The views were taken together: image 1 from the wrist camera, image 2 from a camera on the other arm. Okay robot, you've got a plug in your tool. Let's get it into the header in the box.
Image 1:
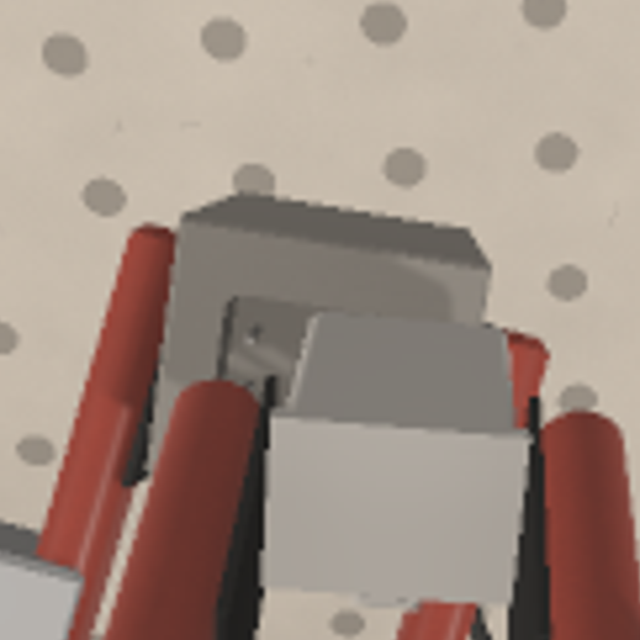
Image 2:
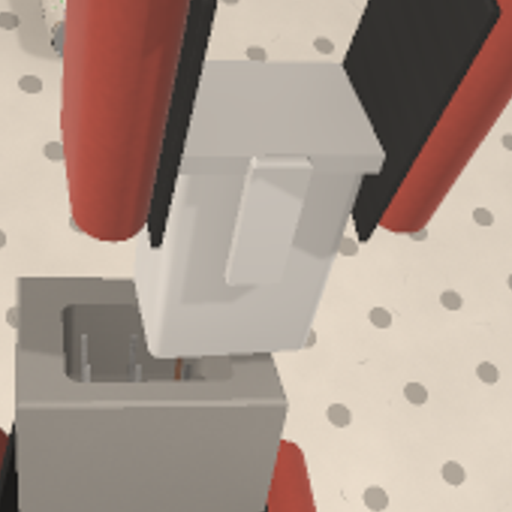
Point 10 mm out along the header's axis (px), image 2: (151, 270)

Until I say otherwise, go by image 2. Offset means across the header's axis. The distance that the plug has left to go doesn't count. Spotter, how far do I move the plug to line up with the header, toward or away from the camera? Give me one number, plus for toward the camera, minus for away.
+3 mm

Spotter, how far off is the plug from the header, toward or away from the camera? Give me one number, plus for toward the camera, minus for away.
-3 mm
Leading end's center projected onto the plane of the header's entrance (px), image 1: (404, 383)

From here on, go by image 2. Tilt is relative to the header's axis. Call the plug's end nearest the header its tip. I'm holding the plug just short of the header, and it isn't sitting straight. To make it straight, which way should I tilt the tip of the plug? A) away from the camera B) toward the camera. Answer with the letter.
B

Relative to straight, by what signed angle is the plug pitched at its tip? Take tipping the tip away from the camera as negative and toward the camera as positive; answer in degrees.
-11°
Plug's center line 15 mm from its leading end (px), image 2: (239, 212)
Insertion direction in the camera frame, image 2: [-0.12, 0.74, 0.66]
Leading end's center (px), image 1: (404, 389)
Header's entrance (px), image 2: (145, 341)
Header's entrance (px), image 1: (315, 383)
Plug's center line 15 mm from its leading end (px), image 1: (399, 450)
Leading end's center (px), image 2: (218, 310)

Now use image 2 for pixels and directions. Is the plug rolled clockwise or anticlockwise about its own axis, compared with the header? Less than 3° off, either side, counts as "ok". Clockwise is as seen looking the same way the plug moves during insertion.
Anticlockwise
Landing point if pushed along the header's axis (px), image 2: (214, 334)
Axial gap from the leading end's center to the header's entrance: 4 mm
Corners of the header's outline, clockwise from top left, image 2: (61, 304), (215, 305), (236, 381), (65, 382)

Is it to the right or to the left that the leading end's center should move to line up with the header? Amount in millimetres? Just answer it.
Left, 8 mm

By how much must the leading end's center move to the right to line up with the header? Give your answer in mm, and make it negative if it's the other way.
-8
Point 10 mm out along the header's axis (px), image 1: (309, 401)

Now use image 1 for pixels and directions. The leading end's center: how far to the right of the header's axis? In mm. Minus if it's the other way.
9

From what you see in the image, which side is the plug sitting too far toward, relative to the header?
The right

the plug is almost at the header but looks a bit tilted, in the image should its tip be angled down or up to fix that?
its tip should be angled down.
